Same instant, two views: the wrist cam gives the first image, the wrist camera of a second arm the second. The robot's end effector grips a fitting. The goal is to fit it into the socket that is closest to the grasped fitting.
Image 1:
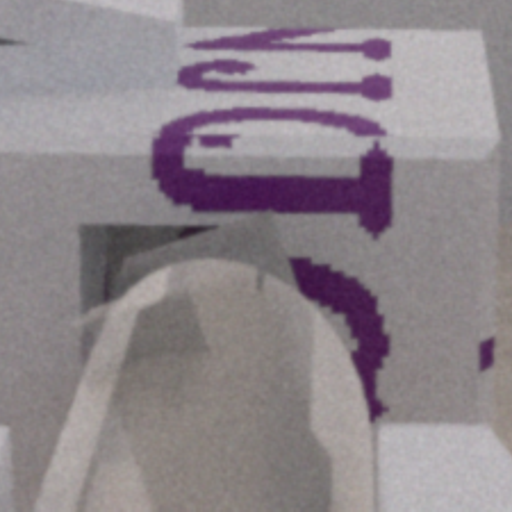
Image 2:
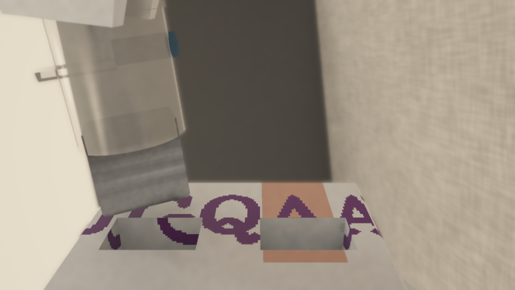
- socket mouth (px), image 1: (162, 347)
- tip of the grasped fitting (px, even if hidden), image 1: (239, 348)
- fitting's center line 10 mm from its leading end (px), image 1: (228, 420)
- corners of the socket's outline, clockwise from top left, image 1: (78, 223), (243, 226), (244, 467), (83, 465)
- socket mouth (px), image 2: (153, 232)
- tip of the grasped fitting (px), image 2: (146, 196)
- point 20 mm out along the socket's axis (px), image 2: (141, 113)
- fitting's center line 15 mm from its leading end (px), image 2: (126, 110)
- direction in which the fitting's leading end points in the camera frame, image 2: [0.11, 0.93, 0.35]
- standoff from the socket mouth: 4.0 mm
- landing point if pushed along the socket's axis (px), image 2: (148, 217)
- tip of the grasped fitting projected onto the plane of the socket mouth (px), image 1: (245, 315)
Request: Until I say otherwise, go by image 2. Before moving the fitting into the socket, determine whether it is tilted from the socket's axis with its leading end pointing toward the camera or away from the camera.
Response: toward
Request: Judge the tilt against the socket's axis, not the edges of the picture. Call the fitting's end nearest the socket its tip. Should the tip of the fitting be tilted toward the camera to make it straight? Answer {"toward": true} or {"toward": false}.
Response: {"toward": false}
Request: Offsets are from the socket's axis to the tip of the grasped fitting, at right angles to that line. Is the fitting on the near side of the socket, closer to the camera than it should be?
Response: No
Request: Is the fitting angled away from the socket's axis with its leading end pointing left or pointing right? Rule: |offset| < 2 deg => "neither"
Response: right
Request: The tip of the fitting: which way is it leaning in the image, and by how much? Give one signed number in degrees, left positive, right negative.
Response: -6°
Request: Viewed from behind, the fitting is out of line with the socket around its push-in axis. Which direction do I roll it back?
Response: Clockwise
